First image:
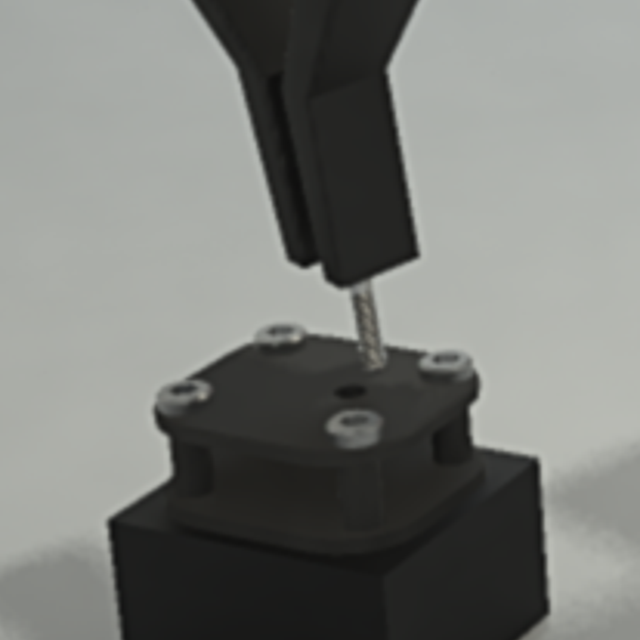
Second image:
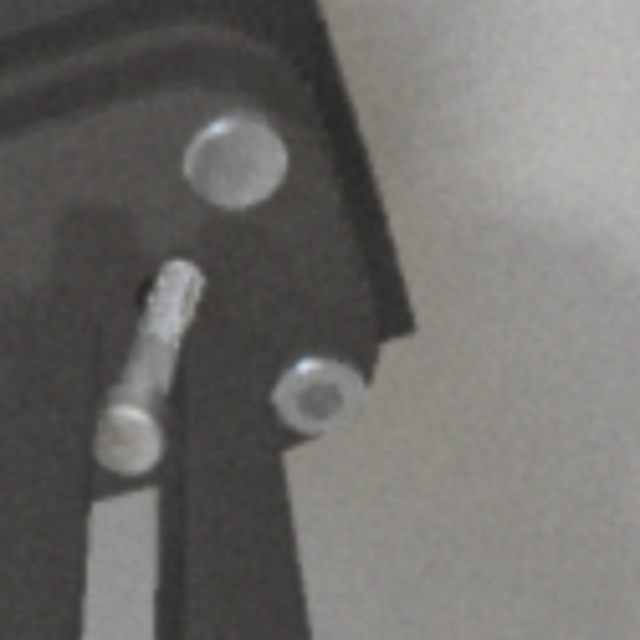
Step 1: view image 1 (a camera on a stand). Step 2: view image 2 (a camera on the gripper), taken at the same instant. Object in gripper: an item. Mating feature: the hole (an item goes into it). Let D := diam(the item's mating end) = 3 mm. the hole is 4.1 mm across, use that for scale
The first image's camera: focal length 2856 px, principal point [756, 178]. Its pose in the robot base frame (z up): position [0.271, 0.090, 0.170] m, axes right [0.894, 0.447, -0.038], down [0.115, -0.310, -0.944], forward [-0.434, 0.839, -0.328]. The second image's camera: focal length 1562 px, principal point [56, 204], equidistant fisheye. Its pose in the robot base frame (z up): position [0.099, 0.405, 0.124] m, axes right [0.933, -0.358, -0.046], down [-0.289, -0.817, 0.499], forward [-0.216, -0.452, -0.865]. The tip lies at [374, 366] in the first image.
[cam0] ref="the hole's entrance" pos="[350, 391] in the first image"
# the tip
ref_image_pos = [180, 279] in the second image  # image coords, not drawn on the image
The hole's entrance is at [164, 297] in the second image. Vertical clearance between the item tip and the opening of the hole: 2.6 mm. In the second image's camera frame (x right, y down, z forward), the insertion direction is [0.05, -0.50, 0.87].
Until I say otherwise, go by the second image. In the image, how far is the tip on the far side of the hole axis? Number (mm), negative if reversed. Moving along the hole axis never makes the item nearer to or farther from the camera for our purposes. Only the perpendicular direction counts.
-3
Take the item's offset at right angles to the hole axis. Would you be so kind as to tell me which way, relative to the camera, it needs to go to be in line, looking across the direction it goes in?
Away from the camera
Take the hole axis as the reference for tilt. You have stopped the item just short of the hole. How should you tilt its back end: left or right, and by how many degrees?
Right, 11°
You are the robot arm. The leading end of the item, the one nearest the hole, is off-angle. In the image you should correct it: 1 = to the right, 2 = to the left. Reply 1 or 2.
2
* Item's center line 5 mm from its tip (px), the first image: [367, 326]
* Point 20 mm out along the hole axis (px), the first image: [335, 236]
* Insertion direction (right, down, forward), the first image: [0.04, 0.94, 0.33]
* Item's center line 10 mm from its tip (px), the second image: [152, 362]
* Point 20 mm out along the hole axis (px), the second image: [167, 487]
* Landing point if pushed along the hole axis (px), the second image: [180, 258]
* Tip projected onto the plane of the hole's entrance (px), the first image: [376, 386]
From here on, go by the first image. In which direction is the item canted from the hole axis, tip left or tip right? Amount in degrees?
5° right
